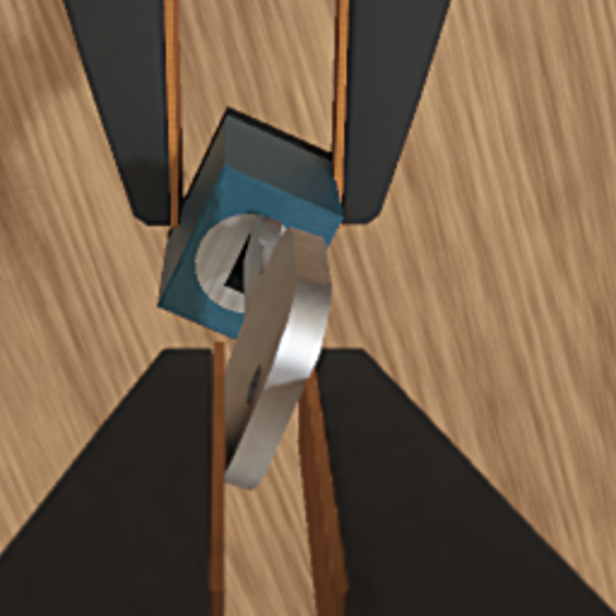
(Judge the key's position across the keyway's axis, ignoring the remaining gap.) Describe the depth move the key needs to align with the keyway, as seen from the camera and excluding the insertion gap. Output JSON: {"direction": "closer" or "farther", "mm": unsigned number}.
{"direction": "farther", "mm": 4.1}
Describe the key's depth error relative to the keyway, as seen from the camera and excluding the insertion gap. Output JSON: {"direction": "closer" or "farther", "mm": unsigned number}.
{"direction": "closer", "mm": 4.1}
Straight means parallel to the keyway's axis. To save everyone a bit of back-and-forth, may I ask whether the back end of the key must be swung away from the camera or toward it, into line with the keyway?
Toward
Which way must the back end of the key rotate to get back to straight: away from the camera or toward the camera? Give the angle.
Toward the camera, 2°
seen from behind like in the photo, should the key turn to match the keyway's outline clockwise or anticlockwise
clockwise
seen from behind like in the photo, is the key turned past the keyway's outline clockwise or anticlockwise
anticlockwise
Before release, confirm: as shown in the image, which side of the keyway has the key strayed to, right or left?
Right
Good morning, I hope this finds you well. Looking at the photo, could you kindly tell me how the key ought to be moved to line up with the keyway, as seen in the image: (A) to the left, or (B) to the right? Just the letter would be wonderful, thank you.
A
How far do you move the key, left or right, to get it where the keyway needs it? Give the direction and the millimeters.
1.7 mm left
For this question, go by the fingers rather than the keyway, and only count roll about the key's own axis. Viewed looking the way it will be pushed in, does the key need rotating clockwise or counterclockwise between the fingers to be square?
counterclockwise
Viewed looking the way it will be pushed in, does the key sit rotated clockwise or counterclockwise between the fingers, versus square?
clockwise
